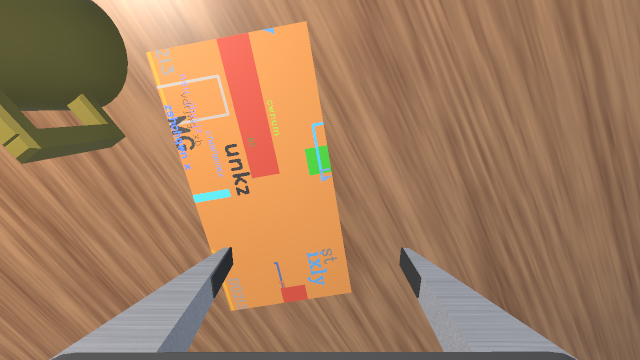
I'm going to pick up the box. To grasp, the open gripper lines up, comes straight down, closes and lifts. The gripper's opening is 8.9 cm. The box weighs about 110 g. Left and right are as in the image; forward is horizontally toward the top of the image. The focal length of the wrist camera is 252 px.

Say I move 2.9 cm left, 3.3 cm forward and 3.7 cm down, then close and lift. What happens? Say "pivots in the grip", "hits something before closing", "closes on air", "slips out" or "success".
success
